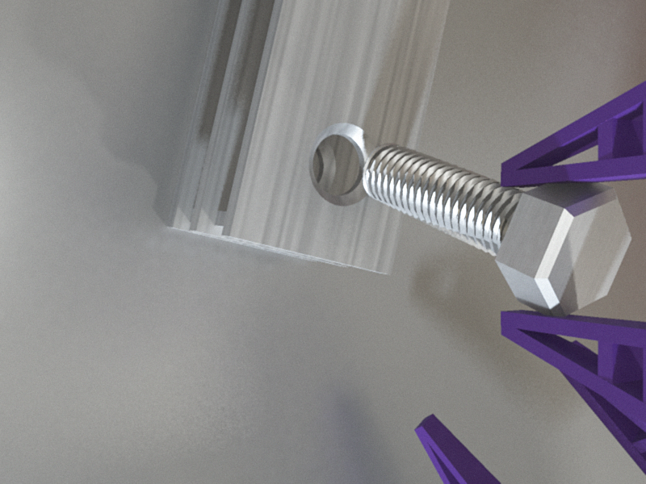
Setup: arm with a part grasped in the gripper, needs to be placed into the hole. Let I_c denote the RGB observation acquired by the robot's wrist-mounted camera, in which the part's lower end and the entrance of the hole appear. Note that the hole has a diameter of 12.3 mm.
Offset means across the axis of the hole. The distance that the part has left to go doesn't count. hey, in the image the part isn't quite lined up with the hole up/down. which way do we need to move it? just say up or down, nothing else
up
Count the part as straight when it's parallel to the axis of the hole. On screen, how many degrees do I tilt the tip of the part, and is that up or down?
15°, down
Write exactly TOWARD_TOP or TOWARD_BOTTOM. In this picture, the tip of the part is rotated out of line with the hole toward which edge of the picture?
TOWARD_TOP
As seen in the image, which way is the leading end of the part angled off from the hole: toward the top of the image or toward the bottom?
top
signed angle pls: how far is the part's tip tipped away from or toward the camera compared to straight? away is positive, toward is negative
-3°
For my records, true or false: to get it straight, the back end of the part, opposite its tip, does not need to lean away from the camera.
True
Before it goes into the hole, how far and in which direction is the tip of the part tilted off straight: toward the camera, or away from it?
3° toward the camera
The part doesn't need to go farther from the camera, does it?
No, it doesn't.
